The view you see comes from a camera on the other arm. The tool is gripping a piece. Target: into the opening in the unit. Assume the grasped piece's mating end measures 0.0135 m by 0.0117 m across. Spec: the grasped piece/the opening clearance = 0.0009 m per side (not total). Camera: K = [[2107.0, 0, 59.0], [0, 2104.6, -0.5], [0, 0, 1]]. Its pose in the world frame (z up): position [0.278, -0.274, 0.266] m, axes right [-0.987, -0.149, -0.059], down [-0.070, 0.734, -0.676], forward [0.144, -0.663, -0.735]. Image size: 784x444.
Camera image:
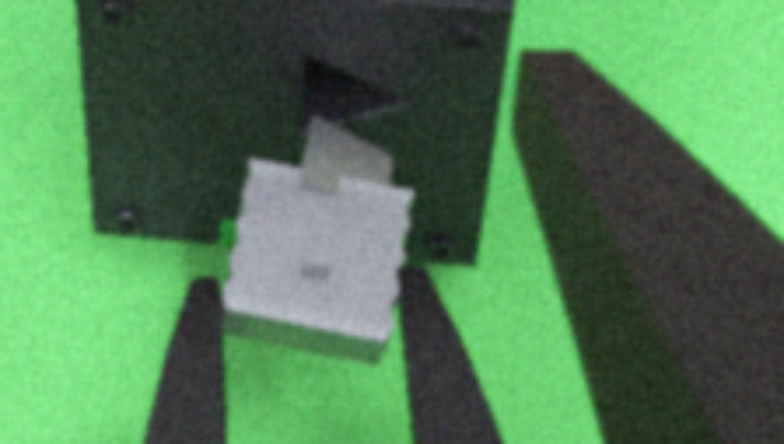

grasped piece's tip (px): [336, 145]
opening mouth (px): [337, 97]
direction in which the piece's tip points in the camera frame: [0.22, -0.80, 0.56]
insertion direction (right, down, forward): [0.15, -0.73, 0.66]
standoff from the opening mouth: 0.003 m
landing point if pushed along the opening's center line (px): [337, 124]

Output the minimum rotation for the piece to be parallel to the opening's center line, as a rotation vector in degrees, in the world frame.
[6, 0, 5]

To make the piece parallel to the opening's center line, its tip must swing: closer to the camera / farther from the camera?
farther

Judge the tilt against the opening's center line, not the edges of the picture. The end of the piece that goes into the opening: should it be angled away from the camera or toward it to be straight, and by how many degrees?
Away from the camera, 6°

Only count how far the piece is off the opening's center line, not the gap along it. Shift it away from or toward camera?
Toward

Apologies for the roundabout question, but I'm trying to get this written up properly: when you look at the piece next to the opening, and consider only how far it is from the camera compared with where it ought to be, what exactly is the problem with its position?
It's too far from the camera

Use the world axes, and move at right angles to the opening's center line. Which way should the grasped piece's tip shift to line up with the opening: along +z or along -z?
+z

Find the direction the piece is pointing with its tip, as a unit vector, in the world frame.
[-0.08, -0.99, 0.11]

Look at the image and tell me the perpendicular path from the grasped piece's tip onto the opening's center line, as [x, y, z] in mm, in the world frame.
[0.2, 0.0, 5.8]

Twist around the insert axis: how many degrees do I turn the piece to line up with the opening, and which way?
5°, counterclockwise

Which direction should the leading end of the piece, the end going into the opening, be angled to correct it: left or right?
left

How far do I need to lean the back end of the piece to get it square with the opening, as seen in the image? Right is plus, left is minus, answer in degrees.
5°
